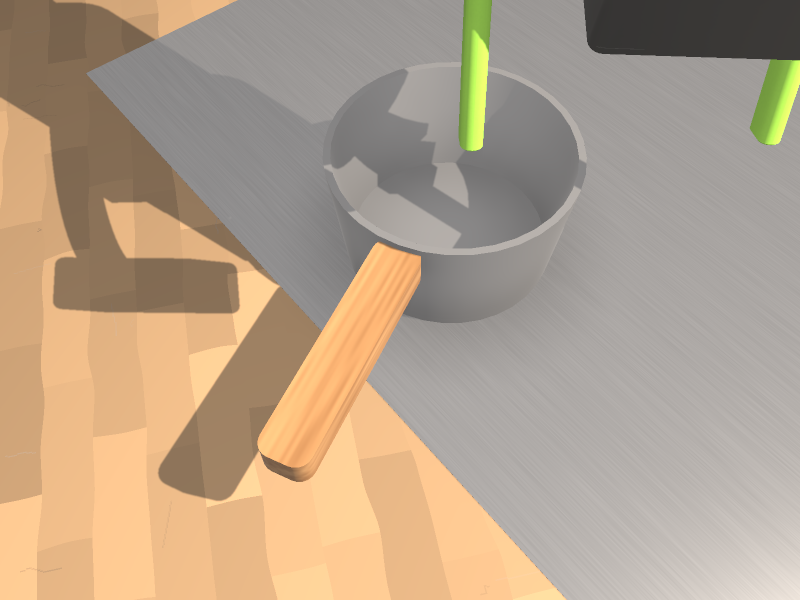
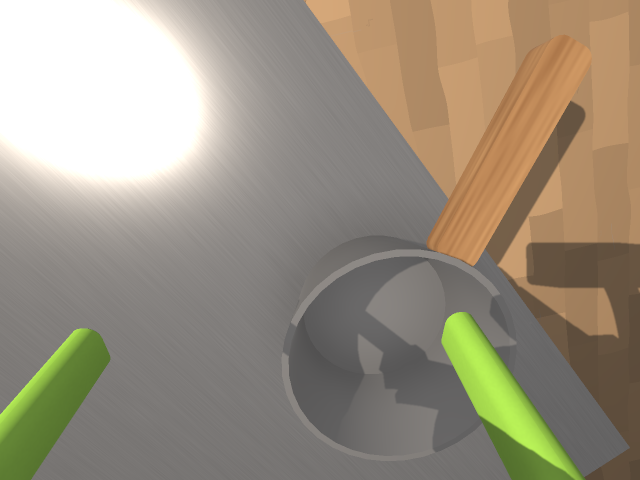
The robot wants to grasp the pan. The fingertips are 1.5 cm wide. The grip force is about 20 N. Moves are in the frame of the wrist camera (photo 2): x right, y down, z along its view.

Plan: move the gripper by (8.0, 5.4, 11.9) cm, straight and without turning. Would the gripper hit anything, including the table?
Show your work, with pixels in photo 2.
Path of the gripper's tip: (278, 337) to (419, 364)
Height above the table: 12.0 cm to 2.0 cm
After 8.5 cm, a finger hits the pan at (282, 369).
Answer: Yes
